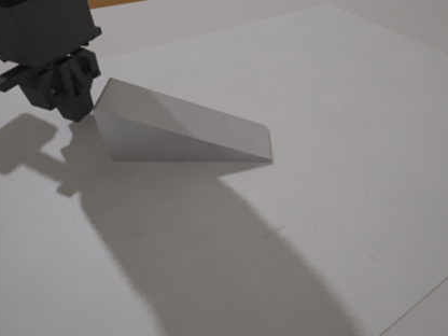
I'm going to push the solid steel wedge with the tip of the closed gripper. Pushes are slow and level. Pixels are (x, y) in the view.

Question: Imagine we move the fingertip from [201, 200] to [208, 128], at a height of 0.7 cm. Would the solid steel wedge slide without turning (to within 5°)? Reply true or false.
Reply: false
